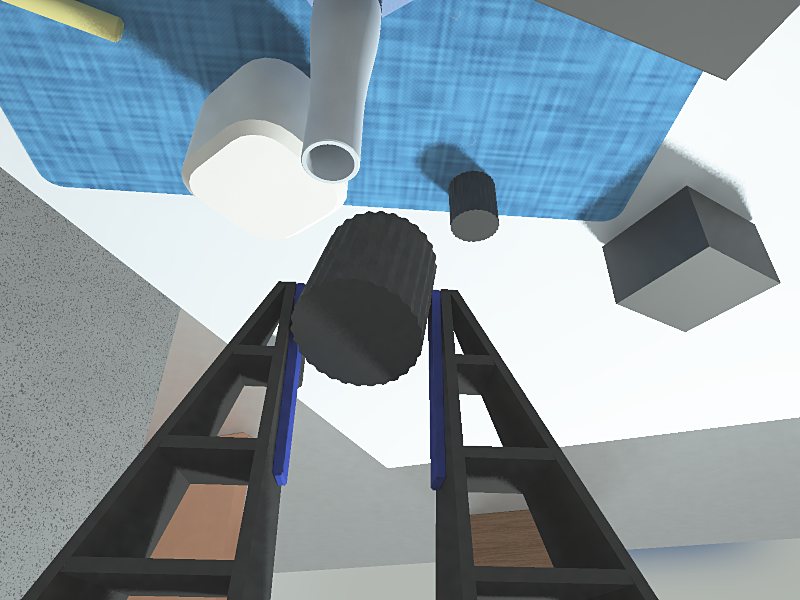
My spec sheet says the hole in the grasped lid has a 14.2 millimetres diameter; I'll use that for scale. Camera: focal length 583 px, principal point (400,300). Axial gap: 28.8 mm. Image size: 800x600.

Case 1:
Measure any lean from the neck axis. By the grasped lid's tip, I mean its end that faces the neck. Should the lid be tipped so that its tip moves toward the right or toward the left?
Its tip should move toward the left.

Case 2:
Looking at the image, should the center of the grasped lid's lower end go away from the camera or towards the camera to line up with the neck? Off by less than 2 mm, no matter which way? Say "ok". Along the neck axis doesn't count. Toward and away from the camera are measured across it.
away

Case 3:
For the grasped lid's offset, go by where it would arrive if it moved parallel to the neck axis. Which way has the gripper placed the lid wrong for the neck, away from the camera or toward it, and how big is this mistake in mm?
Toward the camera, 4.5 mm.

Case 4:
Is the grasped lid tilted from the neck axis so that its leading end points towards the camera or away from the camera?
away

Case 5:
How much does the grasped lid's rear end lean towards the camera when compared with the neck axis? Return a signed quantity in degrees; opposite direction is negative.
20.8

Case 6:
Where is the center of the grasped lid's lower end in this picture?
(381,261)

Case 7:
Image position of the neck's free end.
(330,163)

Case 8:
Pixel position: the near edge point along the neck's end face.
(330,140)

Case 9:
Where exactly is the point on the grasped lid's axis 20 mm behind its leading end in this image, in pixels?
(358,327)

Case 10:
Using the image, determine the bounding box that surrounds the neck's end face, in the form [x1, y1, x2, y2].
[300, 140, 359, 184]

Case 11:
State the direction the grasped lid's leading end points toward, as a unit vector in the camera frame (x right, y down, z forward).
[0.14, -0.55, 0.82]

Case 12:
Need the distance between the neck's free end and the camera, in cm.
12.8 cm

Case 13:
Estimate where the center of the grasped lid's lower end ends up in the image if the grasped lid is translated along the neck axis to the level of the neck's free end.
(385,152)

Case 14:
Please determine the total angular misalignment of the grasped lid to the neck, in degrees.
23.0°
